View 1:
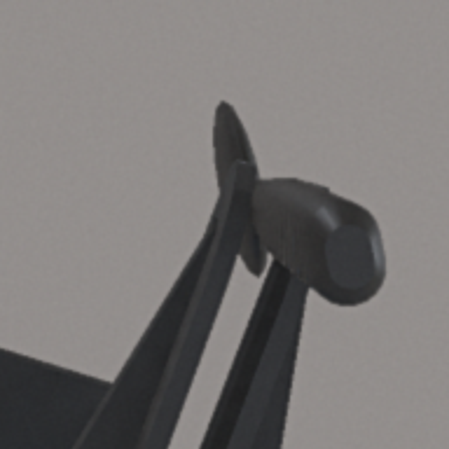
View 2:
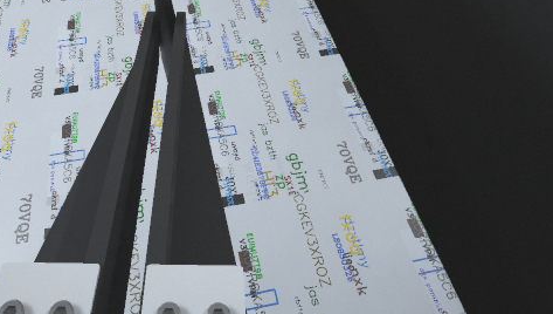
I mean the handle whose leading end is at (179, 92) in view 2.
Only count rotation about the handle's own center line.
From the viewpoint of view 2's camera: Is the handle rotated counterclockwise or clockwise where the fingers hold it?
Clockwise
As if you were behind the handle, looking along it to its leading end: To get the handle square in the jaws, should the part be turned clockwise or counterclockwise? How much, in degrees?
Counterclockwise, 28°
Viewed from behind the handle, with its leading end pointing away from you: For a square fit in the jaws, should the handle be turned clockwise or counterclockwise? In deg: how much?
Counterclockwise, 28°
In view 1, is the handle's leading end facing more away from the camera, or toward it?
Toward
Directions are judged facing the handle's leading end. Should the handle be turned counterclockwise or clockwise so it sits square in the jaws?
Clockwise
